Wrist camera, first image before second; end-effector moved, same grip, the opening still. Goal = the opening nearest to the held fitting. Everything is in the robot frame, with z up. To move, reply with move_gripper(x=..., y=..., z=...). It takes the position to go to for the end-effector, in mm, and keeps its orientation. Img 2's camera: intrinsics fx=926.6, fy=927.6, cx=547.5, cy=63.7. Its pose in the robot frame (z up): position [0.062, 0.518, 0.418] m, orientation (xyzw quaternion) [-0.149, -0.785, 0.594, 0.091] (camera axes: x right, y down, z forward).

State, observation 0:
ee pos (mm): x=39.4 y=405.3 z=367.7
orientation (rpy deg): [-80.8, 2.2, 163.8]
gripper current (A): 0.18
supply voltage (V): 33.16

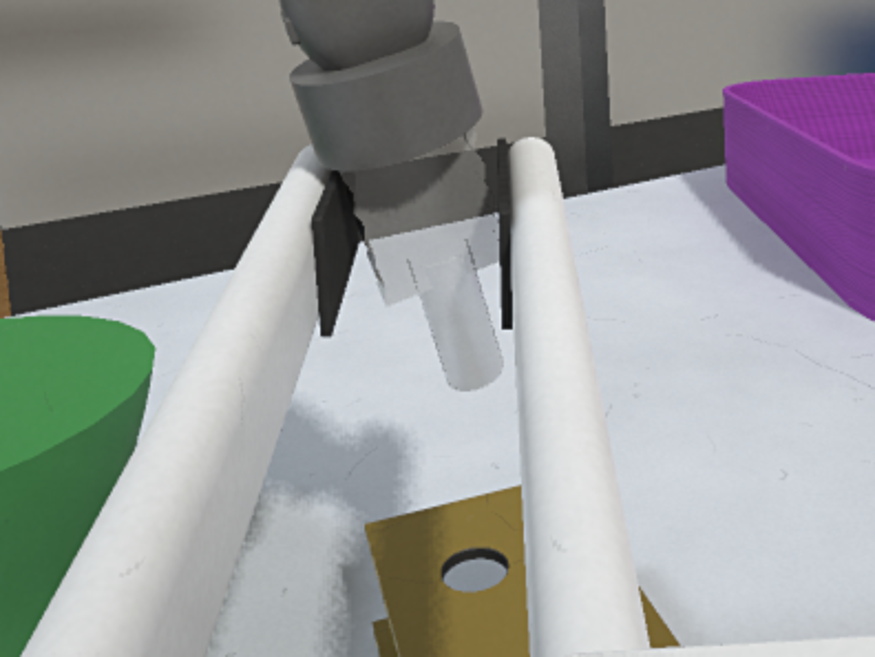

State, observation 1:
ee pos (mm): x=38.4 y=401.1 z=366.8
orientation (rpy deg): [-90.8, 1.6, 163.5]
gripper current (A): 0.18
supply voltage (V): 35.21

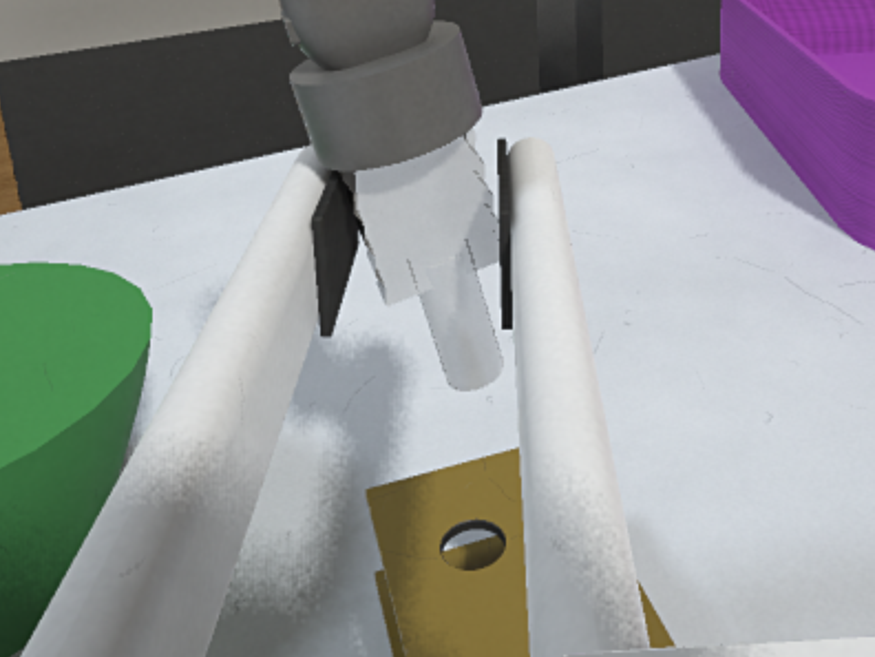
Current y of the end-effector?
401.1 mm

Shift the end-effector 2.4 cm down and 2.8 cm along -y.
move_gripper(x=38.4, y=373.1, z=342.8)

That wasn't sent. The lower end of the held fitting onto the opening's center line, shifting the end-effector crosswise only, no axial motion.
move_gripper(x=40.3, y=400.6, z=366.8)
